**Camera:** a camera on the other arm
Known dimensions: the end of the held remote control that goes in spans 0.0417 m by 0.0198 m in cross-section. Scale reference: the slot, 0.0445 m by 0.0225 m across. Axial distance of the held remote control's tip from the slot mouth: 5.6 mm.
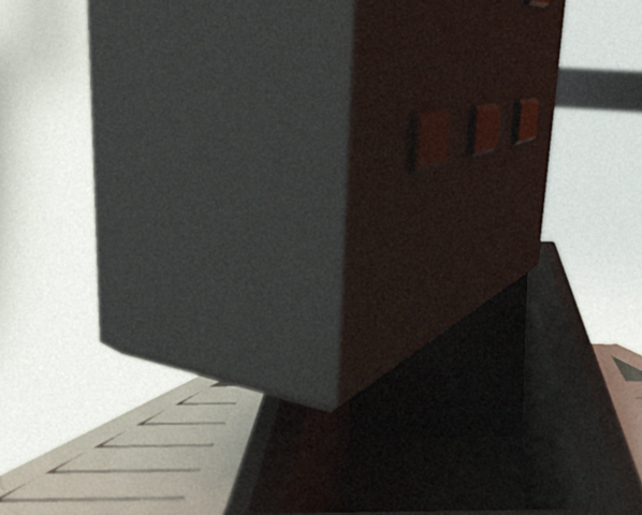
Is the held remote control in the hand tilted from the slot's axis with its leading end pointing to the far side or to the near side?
Near side
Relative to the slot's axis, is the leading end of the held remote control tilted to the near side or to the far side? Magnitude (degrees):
Near side, 8 degrees
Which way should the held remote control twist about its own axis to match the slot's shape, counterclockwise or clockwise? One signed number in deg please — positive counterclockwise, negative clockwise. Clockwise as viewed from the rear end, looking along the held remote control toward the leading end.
25
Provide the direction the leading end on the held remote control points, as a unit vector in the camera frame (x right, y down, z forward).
[-0.07, 0.96, 0.26]
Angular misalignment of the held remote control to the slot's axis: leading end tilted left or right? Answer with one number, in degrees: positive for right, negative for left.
-5
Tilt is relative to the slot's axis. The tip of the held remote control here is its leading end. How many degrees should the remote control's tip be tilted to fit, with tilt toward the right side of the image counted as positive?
5°
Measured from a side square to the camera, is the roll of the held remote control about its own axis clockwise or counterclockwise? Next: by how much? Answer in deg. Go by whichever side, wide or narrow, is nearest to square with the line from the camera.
Clockwise, 28 degrees
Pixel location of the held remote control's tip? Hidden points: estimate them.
(361, 306)
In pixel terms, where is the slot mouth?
(435, 342)
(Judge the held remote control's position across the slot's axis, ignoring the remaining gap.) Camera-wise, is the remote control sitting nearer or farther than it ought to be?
nearer
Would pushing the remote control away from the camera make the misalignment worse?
No
